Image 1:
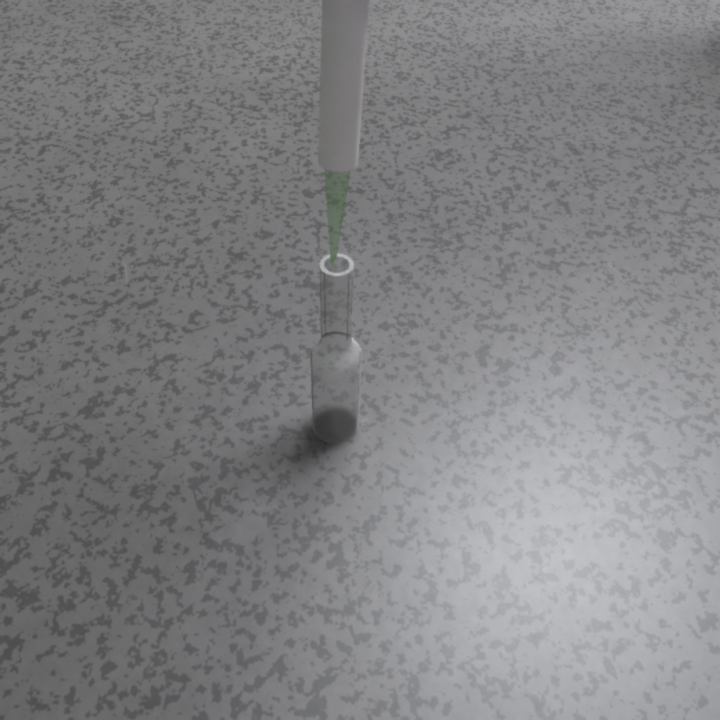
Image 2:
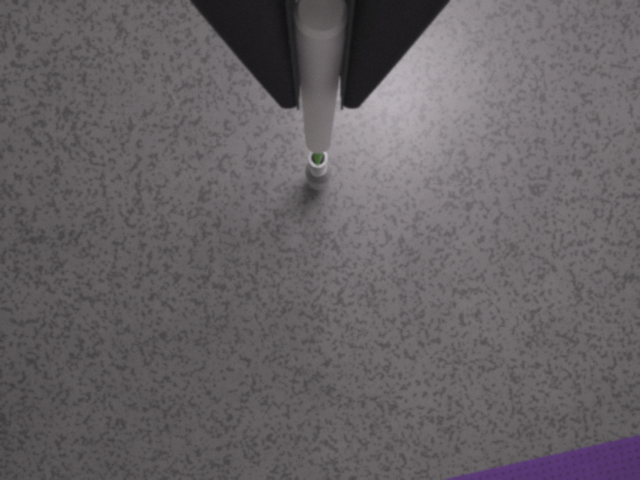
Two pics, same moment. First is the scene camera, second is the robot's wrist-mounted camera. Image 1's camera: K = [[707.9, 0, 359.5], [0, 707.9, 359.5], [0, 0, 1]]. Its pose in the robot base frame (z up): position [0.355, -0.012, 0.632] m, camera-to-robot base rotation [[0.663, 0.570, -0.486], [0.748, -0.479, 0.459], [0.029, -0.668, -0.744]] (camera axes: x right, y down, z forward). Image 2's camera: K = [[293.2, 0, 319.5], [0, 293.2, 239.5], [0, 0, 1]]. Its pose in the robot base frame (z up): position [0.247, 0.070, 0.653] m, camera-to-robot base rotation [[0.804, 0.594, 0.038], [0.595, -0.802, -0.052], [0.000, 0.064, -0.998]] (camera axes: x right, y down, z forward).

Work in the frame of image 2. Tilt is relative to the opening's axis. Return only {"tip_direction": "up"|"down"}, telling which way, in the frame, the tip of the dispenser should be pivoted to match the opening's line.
{"tip_direction": "up"}
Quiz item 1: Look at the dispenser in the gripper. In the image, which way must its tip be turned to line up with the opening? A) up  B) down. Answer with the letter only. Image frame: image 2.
A
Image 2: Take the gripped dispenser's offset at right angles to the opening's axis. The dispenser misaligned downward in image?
Yes
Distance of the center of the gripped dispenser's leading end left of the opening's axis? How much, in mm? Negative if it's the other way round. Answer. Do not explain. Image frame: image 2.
0
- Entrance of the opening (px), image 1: [336, 264]
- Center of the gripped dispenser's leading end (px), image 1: [332, 265]
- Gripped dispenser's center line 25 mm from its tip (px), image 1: [336, 191]
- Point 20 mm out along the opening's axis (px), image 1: [337, 211]
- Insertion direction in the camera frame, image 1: [-0.03, 0.67, 0.74]
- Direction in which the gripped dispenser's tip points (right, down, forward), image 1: [-0.07, 0.74, 0.67]
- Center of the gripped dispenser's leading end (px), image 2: [317, 164]
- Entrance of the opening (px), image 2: [318, 157]
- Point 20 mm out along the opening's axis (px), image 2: [317, 148]
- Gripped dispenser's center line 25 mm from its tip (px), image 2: [318, 148]
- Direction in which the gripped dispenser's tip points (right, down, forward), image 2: [-0.01, 0.05, 1.00]
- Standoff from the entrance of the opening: 3 mm
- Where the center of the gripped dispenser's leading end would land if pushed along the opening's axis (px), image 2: [317, 166]
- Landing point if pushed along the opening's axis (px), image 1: [332, 273]
